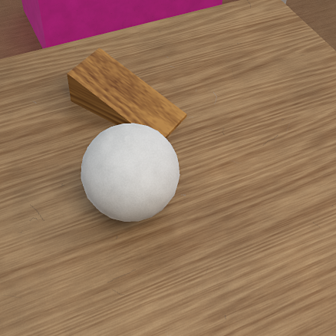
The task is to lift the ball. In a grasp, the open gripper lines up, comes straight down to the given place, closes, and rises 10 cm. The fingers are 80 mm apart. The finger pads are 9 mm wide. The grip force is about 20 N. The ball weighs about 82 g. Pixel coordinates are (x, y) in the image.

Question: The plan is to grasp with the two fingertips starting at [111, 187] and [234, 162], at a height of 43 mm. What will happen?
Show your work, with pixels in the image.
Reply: Way in: a finger hits the ball at [107, 168].
Answer: A finger hits the ball on the way in.
